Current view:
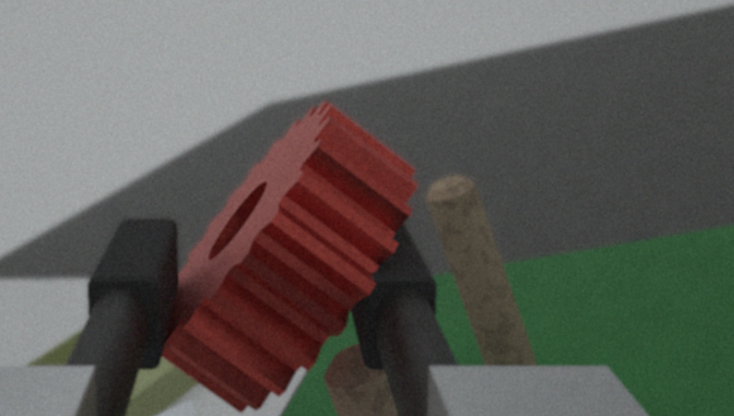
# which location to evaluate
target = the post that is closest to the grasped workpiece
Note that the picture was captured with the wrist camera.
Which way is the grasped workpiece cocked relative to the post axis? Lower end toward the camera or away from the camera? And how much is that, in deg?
3° toward

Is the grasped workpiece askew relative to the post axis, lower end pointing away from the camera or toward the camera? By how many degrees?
3° toward

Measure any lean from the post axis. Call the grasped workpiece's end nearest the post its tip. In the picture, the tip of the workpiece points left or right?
right

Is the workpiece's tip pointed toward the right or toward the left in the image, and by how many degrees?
Toward the right, 31°

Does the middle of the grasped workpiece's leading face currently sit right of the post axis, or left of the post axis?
Left

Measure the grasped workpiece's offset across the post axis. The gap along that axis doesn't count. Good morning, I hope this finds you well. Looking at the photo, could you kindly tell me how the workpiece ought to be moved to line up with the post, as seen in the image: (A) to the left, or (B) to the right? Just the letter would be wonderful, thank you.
B

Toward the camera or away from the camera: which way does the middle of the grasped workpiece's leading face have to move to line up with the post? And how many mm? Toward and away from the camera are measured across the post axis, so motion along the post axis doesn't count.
1.5 mm away

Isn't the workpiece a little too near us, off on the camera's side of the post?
Yes

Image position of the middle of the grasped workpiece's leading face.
[319, 281]

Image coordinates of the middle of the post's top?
[354, 356]

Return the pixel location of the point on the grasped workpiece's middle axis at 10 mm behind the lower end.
[269, 244]

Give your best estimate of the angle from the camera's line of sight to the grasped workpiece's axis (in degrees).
74

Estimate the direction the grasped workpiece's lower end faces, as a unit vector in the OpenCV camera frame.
[0.79, 0.60, 0.11]

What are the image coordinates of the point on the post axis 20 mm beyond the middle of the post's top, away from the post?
[312, 245]

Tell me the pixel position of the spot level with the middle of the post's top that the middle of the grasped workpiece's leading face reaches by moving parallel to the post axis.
[351, 362]

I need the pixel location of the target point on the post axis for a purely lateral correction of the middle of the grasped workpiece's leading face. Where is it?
[323, 276]
